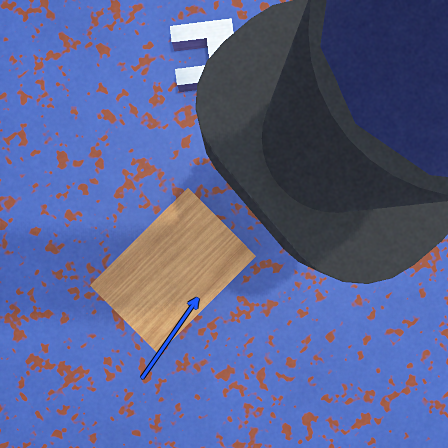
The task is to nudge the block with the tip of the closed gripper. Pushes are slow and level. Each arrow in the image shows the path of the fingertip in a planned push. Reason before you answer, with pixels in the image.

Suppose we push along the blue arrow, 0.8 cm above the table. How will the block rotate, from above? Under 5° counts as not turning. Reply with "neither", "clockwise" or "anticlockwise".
Center of mass: (176, 267)
Path: (142, 377) to (197, 299)
Looking along the push, its line passes 2.4 cm right of the center of mass.
Pushing on the right turns it counterclockwise.
Answer: anticlockwise
